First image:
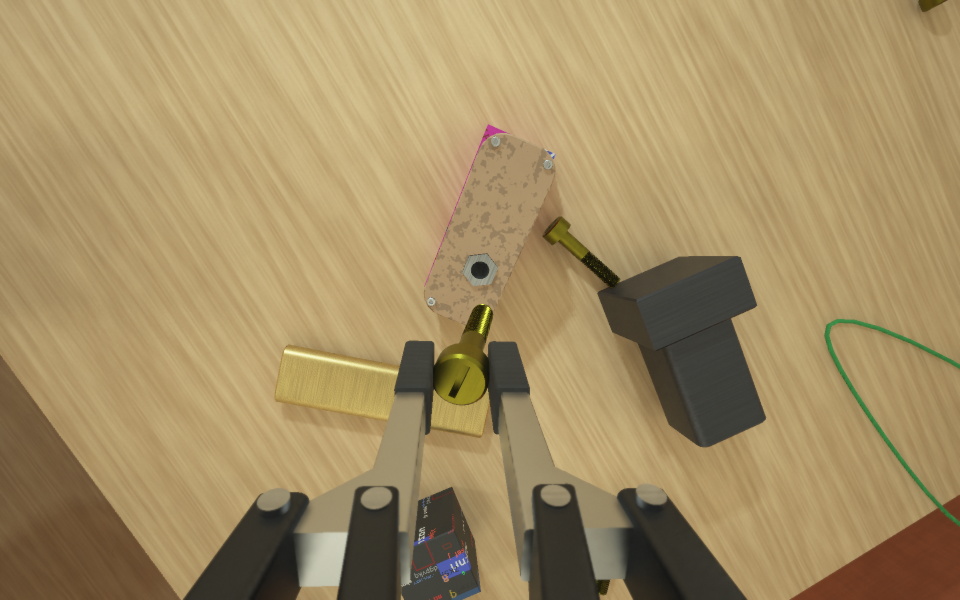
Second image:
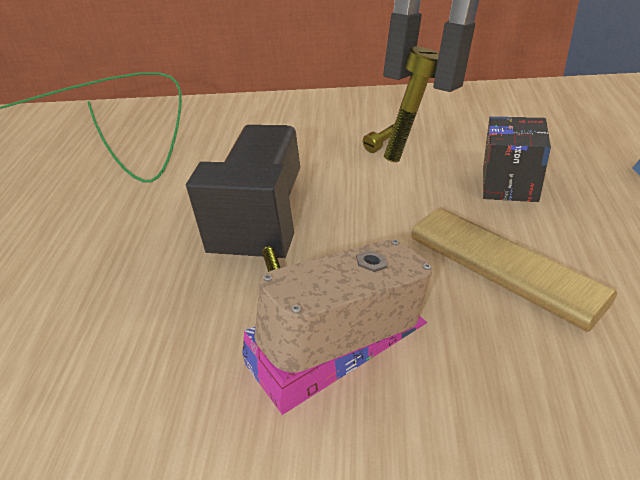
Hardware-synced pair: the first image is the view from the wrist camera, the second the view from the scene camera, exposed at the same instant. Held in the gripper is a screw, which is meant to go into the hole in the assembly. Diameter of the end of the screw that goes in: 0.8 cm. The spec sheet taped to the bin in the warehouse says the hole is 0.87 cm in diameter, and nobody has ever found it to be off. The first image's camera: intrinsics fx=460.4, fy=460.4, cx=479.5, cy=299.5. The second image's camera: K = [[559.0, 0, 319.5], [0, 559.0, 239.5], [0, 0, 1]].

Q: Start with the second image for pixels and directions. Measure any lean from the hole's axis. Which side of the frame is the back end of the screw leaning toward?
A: Right
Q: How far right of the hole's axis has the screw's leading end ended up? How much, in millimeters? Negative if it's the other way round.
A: -1.4
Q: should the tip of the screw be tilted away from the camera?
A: no
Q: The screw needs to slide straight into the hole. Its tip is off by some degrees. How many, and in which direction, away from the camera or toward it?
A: 2.3 degrees, away from the camera.
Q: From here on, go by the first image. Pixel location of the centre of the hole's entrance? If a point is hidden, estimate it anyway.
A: [480, 270]
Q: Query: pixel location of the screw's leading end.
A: [482, 313]
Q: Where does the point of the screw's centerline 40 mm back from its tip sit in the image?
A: [464, 365]
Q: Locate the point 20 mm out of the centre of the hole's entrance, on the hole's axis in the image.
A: [479, 282]
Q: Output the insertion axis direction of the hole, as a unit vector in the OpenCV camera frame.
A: [0.02, -0.33, 0.94]
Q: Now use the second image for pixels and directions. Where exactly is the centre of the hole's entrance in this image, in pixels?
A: [371, 259]
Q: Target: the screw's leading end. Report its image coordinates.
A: [391, 158]
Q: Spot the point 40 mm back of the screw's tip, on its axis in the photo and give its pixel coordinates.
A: [421, 73]
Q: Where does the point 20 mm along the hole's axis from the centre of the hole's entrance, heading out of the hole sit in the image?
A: [379, 225]
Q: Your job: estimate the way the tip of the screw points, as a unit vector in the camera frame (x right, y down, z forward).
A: [-0.23, 0.79, 0.56]
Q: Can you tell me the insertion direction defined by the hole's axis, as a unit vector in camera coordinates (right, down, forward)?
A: [-0.14, 0.84, 0.52]
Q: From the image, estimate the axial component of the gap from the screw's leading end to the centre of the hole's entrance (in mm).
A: 54.6 mm
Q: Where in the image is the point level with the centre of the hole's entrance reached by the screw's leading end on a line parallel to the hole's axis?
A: [369, 257]
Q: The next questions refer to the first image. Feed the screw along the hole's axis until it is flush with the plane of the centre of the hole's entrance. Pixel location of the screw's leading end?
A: [483, 271]
